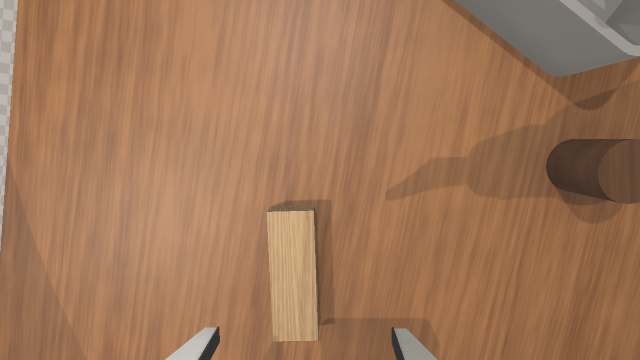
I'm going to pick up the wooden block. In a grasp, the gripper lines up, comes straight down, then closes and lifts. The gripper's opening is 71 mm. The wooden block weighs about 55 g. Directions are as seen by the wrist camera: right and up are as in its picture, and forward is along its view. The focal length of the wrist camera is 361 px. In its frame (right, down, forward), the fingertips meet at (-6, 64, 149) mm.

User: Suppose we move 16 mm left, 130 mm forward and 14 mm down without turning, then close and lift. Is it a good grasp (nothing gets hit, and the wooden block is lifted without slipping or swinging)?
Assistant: No.
